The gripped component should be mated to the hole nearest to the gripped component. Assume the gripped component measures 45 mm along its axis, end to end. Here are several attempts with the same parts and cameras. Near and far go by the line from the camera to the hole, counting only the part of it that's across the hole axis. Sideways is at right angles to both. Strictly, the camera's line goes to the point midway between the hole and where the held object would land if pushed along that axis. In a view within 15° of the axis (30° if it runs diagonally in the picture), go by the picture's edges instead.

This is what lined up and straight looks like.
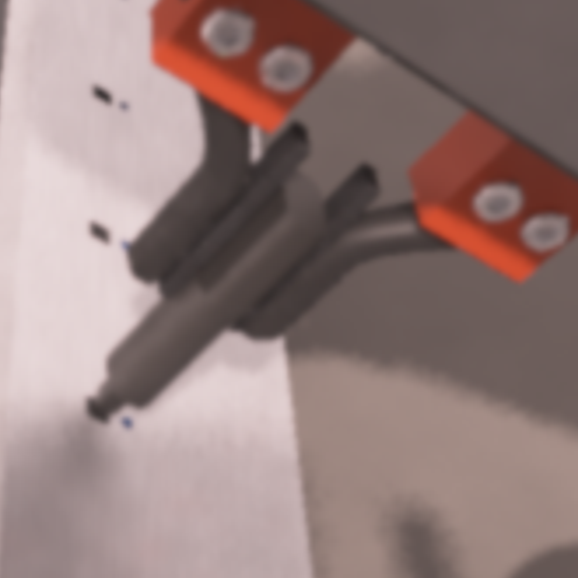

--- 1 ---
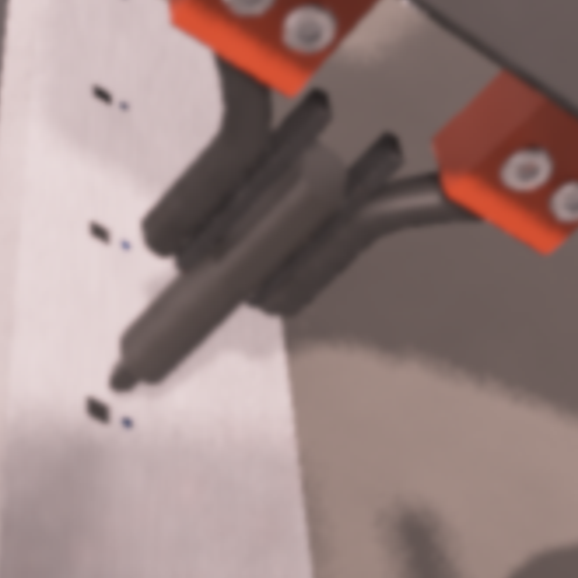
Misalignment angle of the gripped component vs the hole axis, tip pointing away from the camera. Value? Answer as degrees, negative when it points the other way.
1
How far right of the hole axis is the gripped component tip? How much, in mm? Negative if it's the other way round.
-0.8
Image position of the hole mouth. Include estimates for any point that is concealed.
[98, 410]
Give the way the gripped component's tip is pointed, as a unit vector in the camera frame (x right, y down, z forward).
[-0.52, 0.54, 0.66]

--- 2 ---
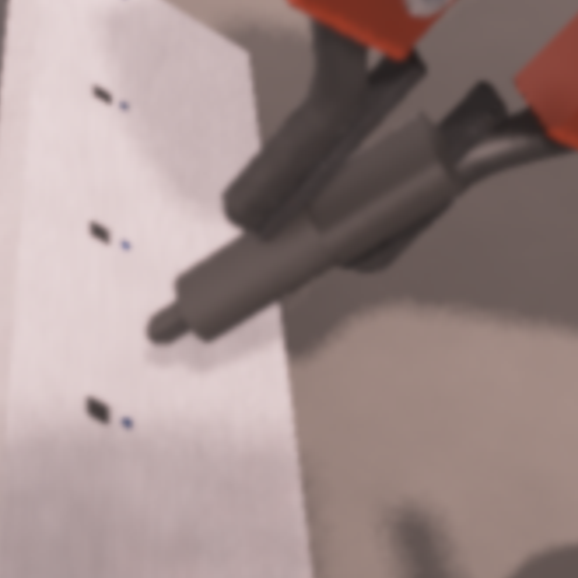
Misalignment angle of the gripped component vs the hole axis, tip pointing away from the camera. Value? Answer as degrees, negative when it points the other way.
-9
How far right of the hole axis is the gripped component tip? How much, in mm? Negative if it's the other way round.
-2.1
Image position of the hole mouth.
[98, 410]
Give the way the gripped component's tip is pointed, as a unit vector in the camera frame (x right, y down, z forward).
[-0.73, 0.45, 0.51]
